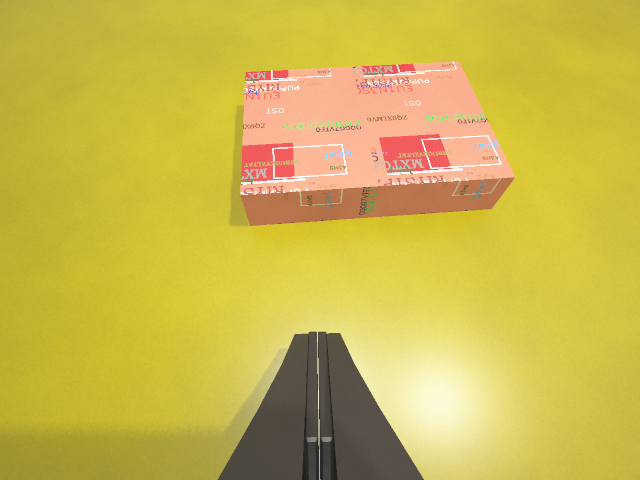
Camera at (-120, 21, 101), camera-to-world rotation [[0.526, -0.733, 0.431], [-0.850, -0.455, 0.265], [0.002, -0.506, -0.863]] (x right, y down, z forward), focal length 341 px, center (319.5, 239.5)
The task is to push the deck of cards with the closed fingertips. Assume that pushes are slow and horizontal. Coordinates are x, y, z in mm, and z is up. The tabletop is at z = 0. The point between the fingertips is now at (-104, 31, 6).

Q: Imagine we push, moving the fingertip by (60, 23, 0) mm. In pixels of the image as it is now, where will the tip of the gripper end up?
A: (352, 176)

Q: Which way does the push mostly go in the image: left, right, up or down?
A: up

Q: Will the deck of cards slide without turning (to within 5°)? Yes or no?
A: Yes

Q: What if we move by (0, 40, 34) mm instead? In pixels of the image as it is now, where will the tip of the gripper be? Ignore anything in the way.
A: (159, 220)
